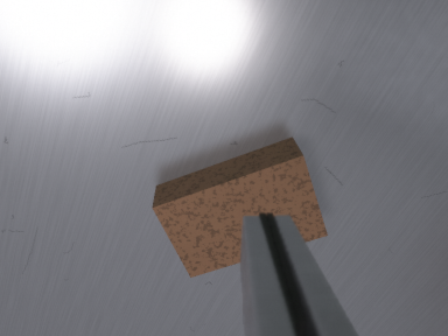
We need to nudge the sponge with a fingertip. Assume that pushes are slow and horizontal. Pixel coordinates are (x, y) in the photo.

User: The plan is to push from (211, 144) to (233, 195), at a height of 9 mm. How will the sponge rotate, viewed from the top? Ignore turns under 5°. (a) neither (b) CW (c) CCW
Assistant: a
